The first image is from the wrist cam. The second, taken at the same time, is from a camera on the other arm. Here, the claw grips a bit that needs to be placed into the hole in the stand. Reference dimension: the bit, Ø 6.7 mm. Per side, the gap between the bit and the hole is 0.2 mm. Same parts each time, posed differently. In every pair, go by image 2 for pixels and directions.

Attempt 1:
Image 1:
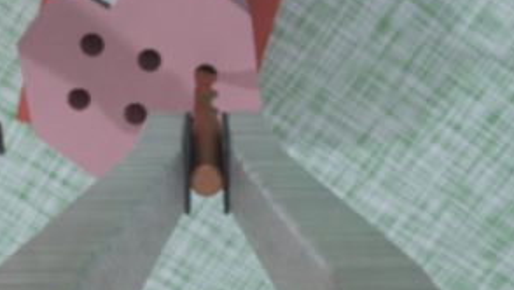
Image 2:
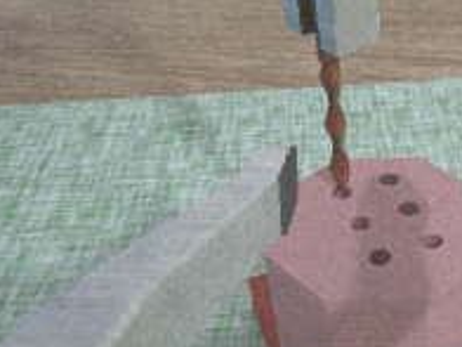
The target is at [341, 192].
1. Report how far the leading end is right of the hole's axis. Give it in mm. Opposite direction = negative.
-0.2
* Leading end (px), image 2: [340, 187]
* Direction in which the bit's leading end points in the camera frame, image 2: [0.00, 0.80, 0.60]

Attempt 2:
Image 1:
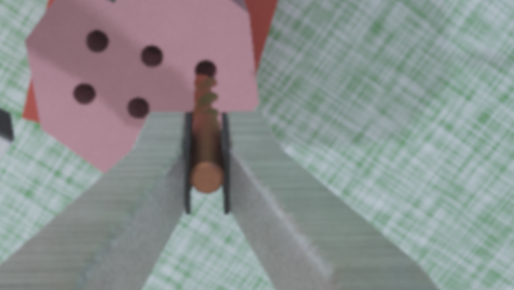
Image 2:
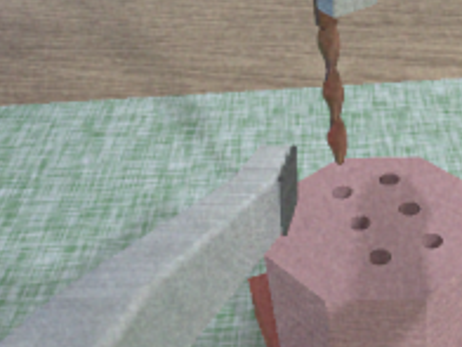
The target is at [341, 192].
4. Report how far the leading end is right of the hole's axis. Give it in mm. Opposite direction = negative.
0.0
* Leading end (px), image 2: [338, 158]
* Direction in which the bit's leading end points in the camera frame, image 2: [0.00, 0.80, 0.60]

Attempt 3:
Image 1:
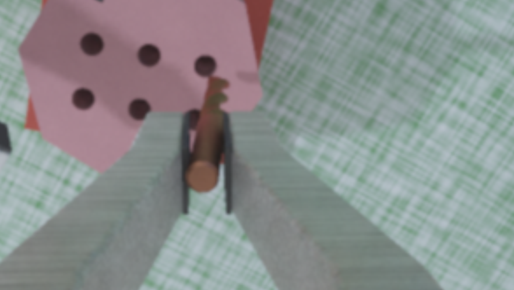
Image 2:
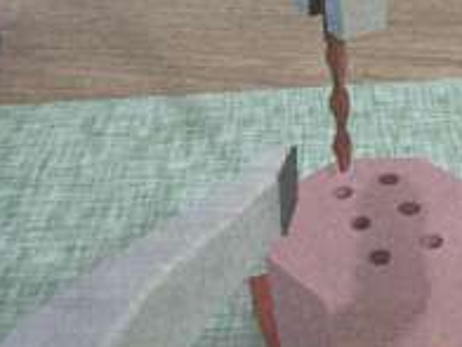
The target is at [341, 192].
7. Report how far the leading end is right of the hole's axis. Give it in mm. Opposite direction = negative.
1.1
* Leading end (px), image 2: [343, 166]
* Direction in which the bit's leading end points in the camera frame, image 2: [-0.02, 0.77, 0.64]

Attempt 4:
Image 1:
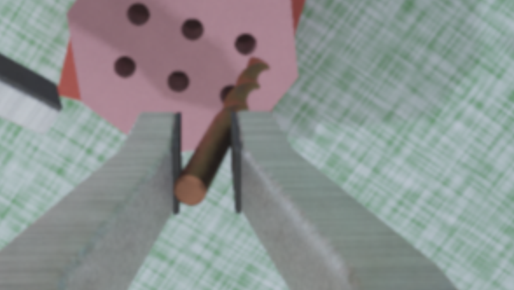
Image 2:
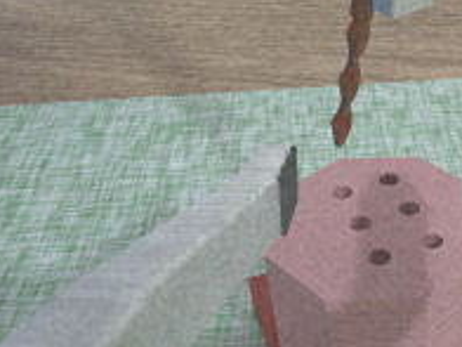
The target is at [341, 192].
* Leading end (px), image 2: [337, 140]
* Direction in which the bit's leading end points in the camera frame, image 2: [-0.22, 0.71, 0.67]

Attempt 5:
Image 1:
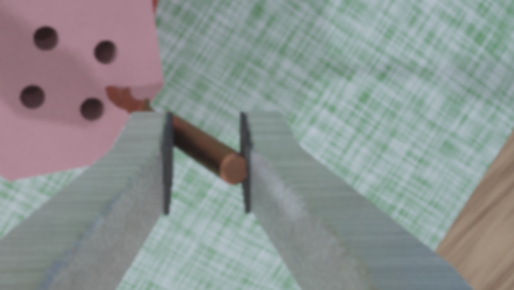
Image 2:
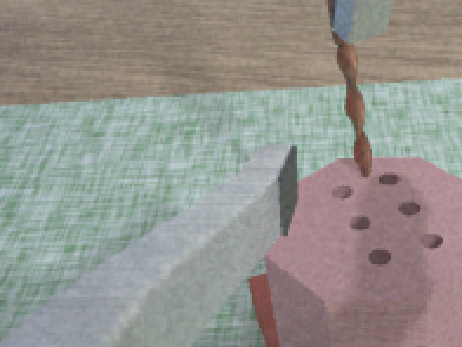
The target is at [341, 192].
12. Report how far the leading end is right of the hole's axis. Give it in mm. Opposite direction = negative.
8.4
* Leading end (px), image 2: [365, 172]
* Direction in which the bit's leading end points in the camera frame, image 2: [0.09, 0.85, 0.51]
